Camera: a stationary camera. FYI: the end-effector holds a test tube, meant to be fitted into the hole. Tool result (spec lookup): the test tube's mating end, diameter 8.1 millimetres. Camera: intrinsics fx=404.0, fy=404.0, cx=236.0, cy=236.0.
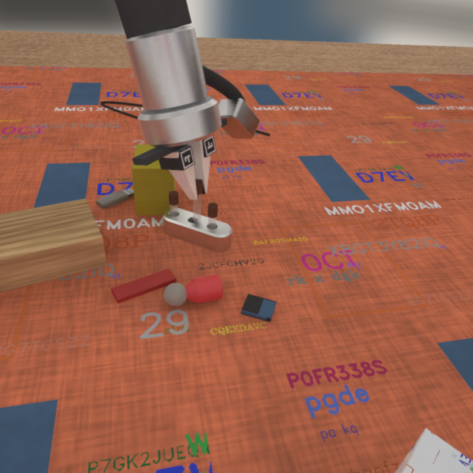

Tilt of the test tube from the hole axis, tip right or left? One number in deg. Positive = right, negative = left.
0
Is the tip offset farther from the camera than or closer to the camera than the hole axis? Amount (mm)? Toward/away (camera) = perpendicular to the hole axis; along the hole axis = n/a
3 mm closer
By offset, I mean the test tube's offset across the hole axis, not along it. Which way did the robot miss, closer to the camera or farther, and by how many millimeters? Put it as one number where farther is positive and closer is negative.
-3 mm
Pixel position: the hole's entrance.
(192, 219)
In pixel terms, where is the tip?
(196, 219)
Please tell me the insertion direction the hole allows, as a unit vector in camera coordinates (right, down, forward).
[-0.07, 0.80, 0.60]
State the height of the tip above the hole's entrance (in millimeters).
2
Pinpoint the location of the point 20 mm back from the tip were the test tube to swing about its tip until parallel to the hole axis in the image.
(197, 203)
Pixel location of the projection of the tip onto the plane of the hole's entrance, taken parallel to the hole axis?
(196, 221)
